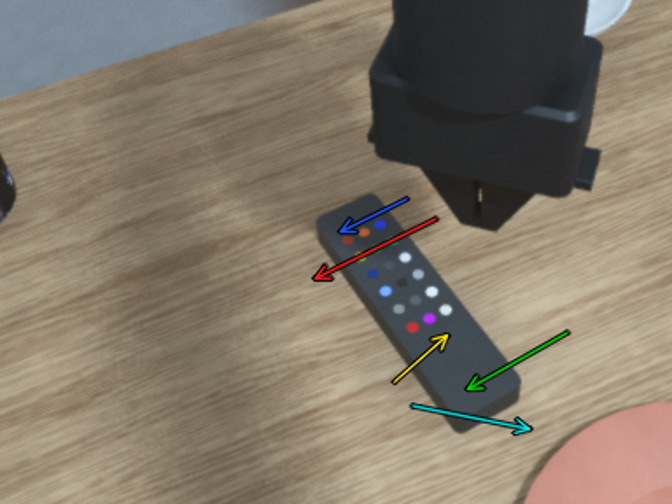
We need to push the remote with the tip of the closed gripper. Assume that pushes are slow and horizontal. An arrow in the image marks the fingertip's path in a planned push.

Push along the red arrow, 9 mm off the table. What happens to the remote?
It slides, and turns counterclockwise by about 40° (seen from above).
